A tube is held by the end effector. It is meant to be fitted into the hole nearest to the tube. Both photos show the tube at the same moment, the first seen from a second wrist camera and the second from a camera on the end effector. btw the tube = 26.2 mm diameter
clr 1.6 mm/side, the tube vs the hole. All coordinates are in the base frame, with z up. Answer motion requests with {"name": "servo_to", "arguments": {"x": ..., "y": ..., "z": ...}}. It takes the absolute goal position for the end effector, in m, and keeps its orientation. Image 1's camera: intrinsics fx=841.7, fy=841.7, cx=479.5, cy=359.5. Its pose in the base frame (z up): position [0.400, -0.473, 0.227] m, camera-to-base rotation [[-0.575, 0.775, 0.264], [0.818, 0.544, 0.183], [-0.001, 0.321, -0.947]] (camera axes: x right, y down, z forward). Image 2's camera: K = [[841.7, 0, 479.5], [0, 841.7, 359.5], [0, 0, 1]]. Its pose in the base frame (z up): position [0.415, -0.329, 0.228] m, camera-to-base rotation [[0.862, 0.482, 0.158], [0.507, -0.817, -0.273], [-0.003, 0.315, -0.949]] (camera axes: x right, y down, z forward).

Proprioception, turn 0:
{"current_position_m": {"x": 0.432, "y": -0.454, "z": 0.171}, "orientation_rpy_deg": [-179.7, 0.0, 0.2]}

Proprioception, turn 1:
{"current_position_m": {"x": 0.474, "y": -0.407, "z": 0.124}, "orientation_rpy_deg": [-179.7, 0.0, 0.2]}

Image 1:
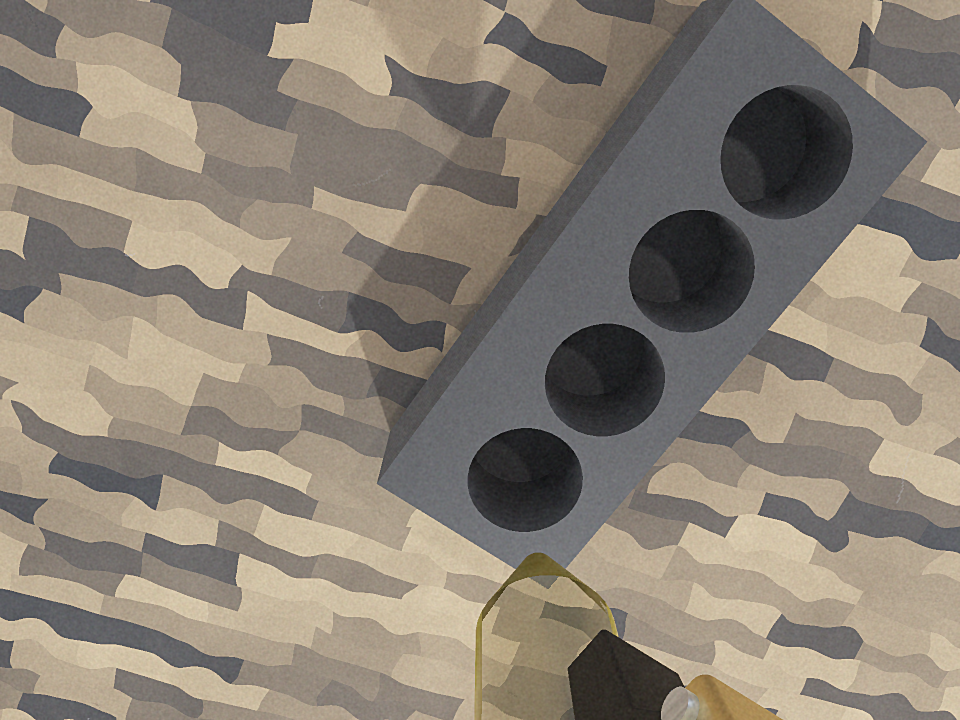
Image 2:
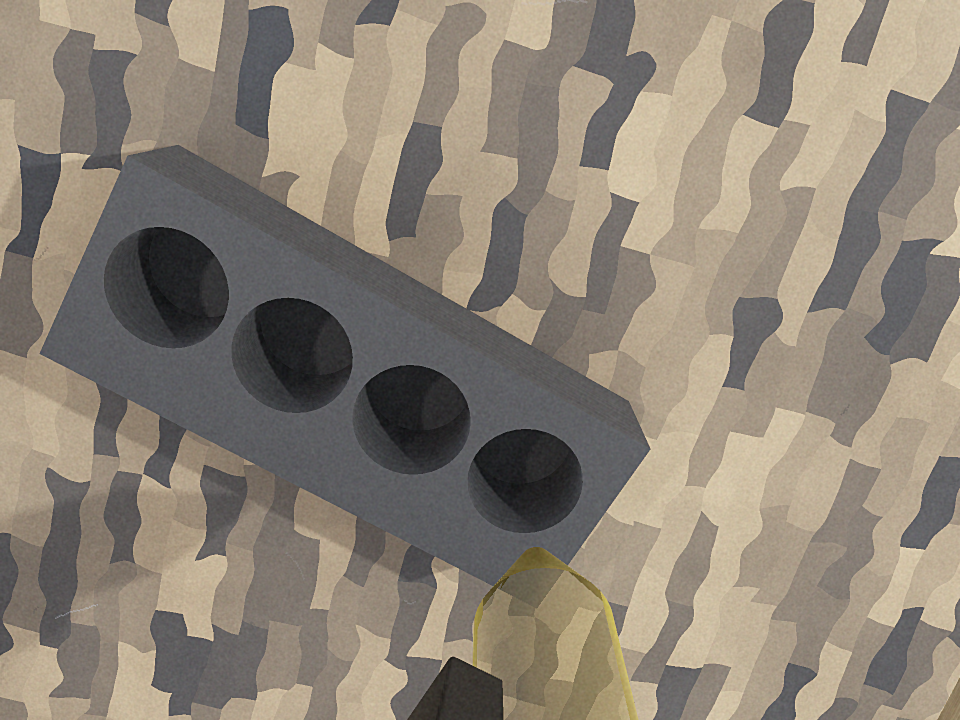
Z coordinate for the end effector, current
0.124

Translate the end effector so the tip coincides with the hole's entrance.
{"name": "servo_to", "arguments": {"x": 0.474, "y": -0.408, "z": 0.086}}

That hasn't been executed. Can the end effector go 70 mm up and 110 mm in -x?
{"name": "servo_to", "arguments": {"x": 0.364, "y": -0.407, "z": 0.194}}
